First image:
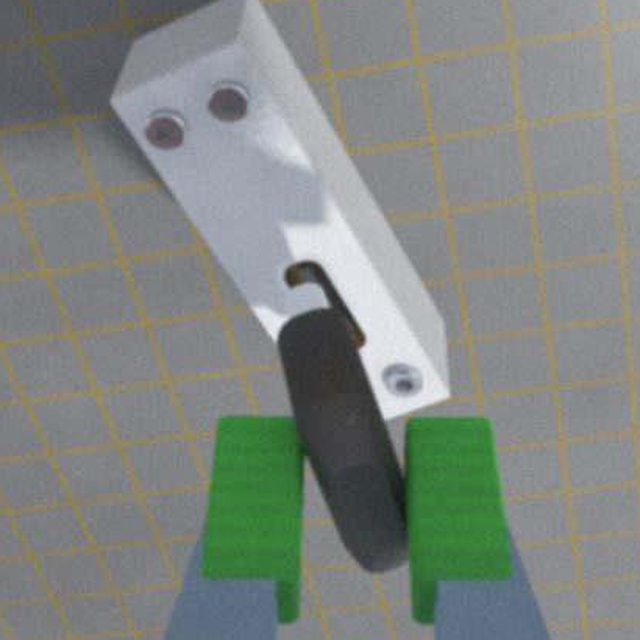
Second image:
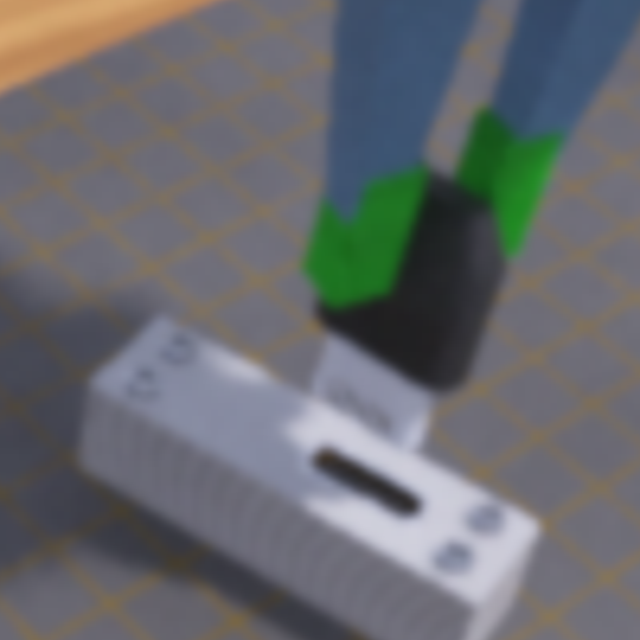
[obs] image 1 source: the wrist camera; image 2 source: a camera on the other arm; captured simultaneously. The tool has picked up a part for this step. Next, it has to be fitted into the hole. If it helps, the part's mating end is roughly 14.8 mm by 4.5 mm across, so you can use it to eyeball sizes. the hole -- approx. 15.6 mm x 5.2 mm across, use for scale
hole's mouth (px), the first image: (325, 308)
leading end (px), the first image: (319, 336)
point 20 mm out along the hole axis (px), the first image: (319, 421)
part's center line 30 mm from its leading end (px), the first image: (367, 505)
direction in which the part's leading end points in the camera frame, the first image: [-0.17, -0.45, 0.88]
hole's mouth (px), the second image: (366, 482)
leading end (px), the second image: (364, 417)
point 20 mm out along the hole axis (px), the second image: (399, 367)
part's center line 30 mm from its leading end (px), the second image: (437, 202)
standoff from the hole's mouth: 9 mm
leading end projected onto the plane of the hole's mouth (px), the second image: (351, 467)
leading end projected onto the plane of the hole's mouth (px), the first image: (321, 289)

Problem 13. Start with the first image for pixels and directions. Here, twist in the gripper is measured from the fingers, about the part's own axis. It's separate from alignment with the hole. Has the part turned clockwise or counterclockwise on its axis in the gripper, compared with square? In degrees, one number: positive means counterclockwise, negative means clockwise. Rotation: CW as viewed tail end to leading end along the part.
18

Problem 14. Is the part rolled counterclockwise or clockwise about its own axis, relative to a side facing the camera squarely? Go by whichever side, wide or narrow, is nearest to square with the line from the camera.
counterclockwise

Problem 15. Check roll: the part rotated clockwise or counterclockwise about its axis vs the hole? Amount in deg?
clockwise, 10 degrees

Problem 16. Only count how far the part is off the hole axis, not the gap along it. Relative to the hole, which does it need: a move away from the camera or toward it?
away

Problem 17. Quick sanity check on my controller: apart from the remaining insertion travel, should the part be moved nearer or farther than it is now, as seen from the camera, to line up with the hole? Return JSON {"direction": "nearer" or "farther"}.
{"direction": "farther"}

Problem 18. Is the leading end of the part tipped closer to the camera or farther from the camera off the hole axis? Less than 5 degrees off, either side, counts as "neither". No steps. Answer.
farther

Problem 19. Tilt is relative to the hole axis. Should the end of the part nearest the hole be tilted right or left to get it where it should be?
right

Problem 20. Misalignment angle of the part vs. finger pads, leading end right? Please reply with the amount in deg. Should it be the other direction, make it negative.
-10

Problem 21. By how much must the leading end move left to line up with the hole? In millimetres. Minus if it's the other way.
-1

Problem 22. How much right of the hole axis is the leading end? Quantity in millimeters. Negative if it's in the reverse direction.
-1

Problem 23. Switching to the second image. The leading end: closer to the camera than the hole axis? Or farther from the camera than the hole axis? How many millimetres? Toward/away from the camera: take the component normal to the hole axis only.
farther, 2 mm

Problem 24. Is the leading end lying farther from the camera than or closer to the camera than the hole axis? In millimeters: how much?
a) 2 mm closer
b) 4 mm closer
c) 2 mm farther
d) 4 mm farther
c
